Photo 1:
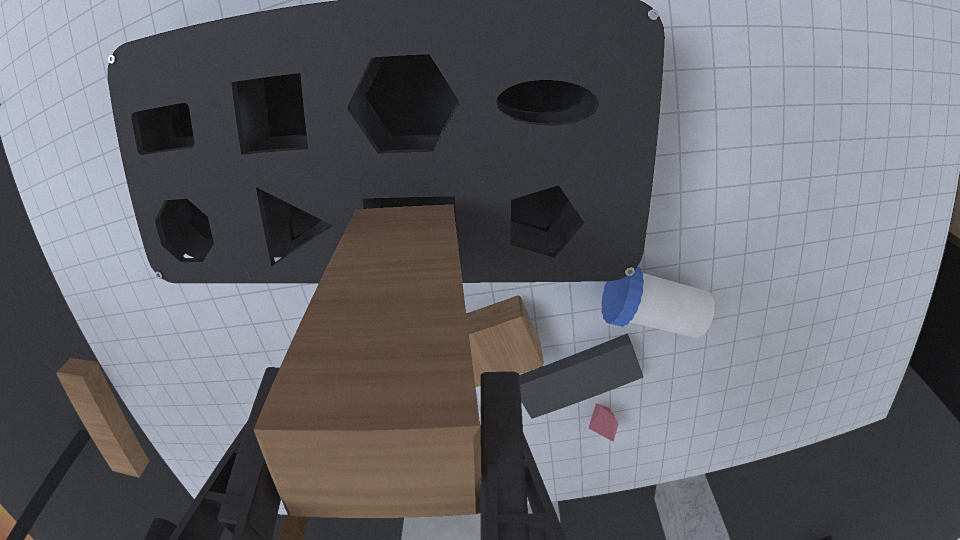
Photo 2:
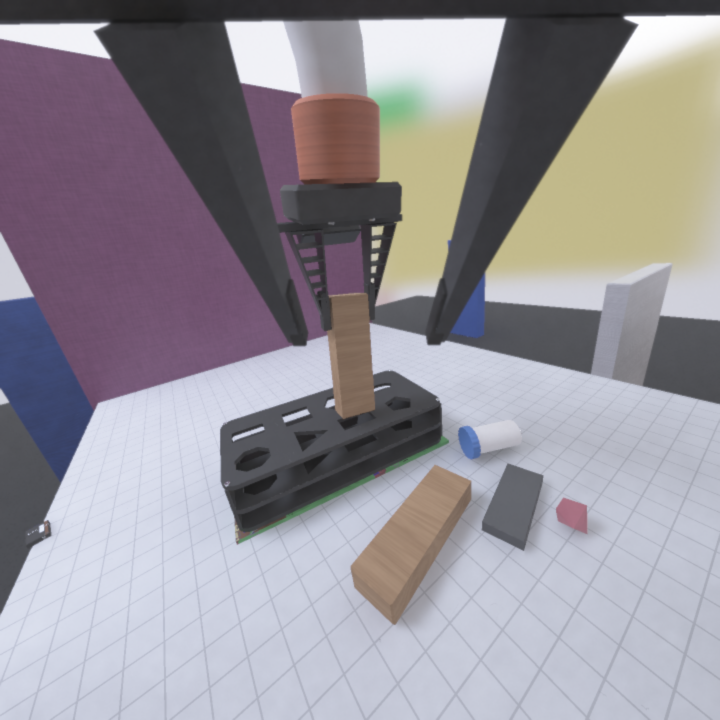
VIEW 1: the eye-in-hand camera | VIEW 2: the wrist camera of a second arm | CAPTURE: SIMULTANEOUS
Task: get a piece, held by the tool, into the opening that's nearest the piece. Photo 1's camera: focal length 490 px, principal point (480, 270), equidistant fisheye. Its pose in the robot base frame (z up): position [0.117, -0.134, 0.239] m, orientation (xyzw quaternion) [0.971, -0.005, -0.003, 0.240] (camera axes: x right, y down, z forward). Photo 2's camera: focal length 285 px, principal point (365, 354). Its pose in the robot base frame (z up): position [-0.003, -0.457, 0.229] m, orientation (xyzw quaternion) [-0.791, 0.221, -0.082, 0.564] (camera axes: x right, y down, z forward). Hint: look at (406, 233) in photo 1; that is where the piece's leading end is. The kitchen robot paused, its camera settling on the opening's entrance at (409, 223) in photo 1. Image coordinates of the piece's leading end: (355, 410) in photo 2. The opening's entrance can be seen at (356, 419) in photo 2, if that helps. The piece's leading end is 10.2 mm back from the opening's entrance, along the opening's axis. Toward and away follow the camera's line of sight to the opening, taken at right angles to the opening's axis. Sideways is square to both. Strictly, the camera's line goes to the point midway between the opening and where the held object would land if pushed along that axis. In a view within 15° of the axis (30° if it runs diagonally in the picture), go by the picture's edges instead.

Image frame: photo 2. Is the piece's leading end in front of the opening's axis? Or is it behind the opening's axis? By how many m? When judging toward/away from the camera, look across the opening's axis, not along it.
0.000 m
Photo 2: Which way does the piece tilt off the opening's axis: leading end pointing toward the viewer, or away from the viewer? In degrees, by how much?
Toward, 5 deg
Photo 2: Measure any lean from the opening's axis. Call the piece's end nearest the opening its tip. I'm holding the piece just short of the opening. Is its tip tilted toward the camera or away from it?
Toward the camera.
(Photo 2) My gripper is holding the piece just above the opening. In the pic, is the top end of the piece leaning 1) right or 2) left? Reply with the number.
1
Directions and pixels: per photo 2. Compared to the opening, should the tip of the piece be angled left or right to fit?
Right.
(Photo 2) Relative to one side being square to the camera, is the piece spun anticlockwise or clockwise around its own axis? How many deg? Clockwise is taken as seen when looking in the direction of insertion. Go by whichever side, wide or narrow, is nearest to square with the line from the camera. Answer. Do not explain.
Anticlockwise, 22 deg
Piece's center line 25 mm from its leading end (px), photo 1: (402, 258)
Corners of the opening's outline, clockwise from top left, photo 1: (362, 198), (455, 196), (456, 248), (368, 250)
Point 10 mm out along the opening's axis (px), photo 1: (406, 233)
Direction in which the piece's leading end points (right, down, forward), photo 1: [-0.08, -0.41, 0.91]
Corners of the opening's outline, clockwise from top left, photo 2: (336, 420), (367, 408), (376, 418), (344, 430)
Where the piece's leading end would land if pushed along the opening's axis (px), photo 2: (356, 419)
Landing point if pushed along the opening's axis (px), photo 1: (409, 223)
